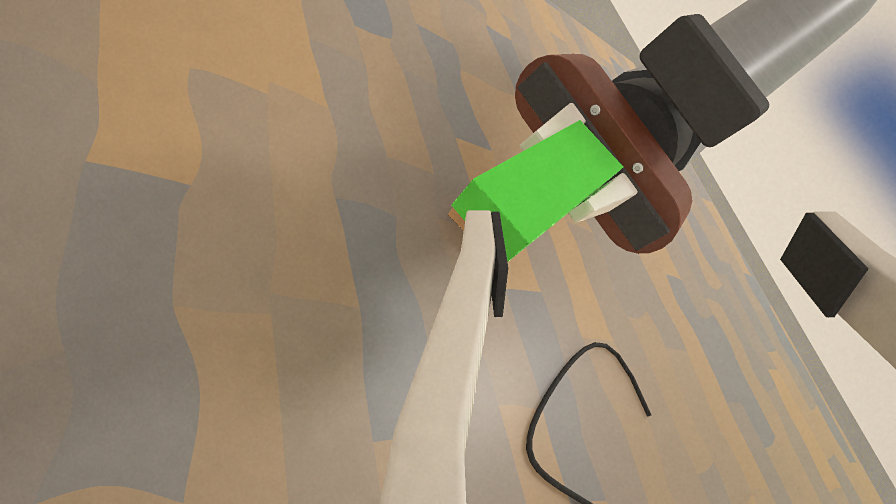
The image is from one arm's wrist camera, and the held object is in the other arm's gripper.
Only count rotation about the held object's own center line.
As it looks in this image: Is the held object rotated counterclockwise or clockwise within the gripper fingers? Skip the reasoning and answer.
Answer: Counterclockwise

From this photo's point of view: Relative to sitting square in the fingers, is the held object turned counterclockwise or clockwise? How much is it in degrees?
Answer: Counterclockwise, 6°

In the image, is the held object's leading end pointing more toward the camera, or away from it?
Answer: Toward
